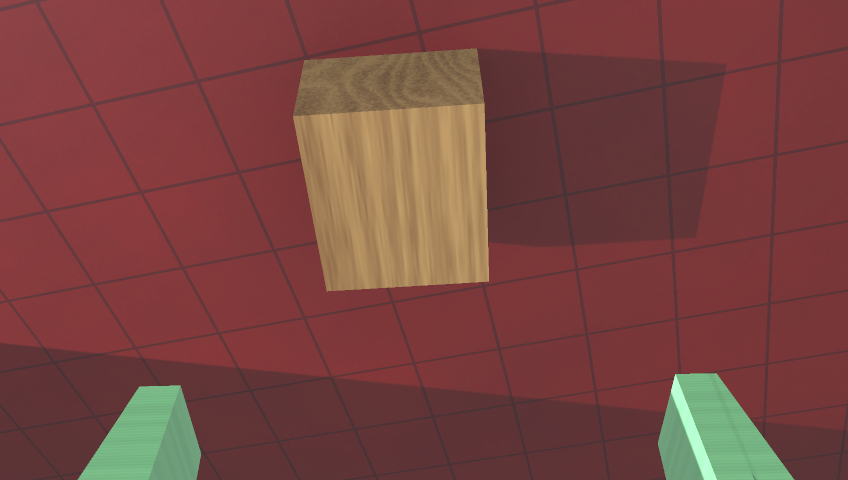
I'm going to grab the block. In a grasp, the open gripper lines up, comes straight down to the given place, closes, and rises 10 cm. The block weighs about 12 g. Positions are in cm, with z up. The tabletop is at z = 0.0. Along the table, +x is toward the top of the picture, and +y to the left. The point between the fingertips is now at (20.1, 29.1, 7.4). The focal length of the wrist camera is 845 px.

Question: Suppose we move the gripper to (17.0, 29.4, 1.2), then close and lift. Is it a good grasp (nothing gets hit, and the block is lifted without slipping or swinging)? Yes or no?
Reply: Yes

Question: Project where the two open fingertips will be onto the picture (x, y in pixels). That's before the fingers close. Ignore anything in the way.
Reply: (271, 260) and (542, 254)

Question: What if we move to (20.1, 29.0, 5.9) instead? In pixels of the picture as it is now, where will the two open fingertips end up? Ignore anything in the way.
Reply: (226, 321) and (647, 311)

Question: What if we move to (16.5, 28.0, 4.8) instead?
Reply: (334, 432) and (658, 424)

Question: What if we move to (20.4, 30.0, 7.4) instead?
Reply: (101, 402) and (588, 390)

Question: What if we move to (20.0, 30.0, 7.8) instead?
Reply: (98, 459) and (588, 448)

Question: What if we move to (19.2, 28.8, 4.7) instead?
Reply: (261, 307) and (629, 298)
